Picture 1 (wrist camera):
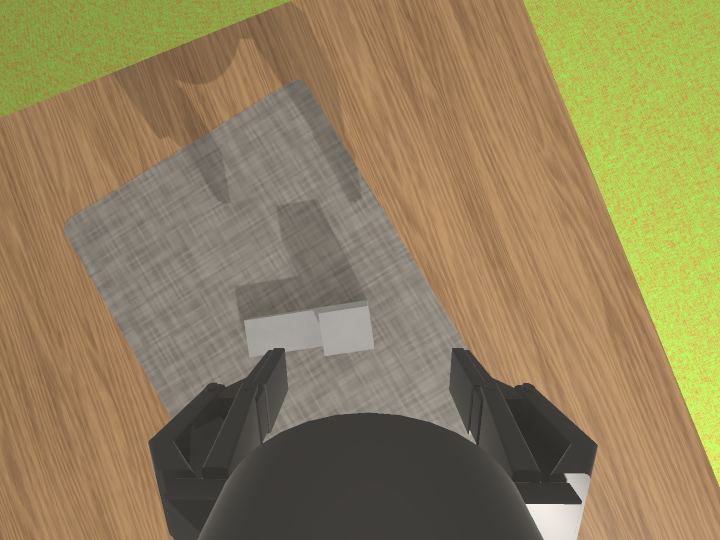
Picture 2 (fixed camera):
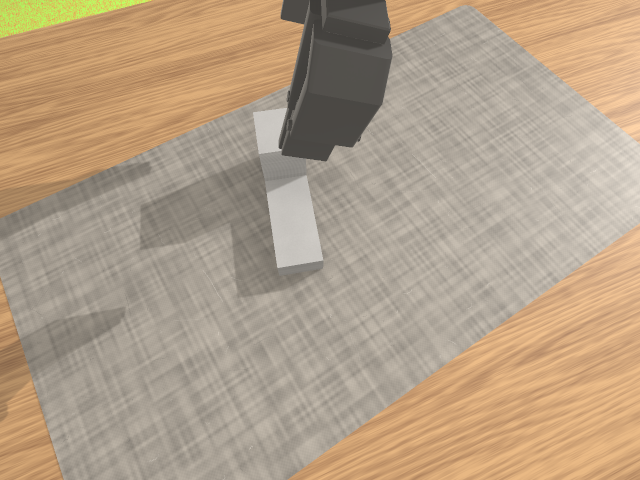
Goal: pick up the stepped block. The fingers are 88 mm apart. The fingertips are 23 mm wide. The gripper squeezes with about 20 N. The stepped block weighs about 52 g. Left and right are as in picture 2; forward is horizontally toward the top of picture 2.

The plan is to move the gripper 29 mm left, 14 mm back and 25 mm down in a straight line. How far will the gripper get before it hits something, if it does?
All the way
